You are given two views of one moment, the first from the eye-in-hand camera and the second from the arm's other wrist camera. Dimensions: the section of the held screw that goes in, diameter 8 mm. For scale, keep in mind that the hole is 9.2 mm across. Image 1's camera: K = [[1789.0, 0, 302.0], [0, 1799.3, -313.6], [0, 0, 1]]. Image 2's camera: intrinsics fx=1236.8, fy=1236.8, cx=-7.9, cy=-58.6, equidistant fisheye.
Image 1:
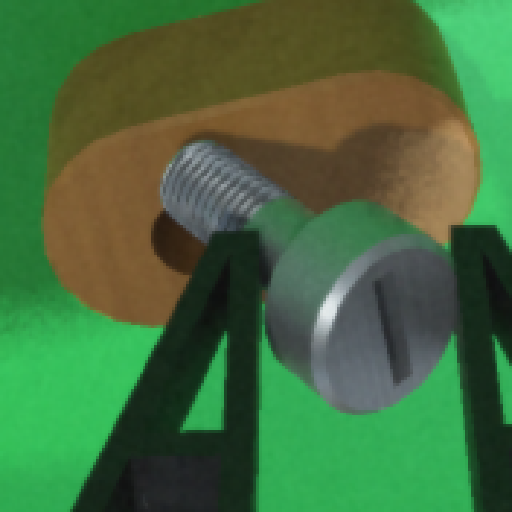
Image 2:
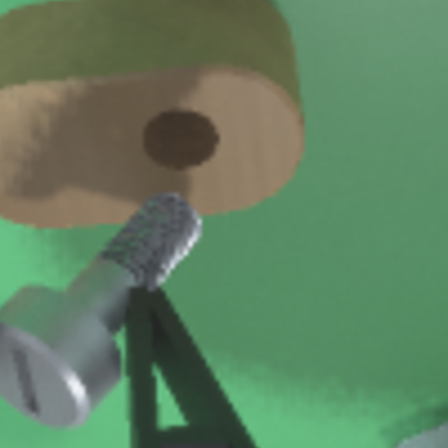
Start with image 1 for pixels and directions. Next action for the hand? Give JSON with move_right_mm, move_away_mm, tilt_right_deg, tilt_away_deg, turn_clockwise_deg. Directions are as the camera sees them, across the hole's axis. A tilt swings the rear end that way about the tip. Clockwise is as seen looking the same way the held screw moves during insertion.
{"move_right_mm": 0.1, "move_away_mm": 8.8, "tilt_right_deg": -31, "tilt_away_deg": 4, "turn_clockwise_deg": 0}
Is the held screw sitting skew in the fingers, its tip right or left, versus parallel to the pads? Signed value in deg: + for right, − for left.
-36
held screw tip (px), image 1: (194, 179)
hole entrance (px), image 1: (198, 235)
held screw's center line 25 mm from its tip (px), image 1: (356, 301)
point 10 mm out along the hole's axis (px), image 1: (201, 301)
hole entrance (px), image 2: (180, 139)
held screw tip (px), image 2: (176, 216)
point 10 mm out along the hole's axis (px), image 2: (179, 195)
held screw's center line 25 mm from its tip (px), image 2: (53, 352)
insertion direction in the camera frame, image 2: [0.13, -0.50, 0.86]
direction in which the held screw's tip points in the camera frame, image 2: [0.62, -0.46, 0.64]
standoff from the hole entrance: 4 mm
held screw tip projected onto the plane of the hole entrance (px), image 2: (176, 195)
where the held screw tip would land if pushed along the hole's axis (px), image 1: (193, 156)
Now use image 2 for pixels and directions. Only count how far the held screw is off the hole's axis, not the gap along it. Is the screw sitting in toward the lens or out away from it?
out
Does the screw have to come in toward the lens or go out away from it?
in
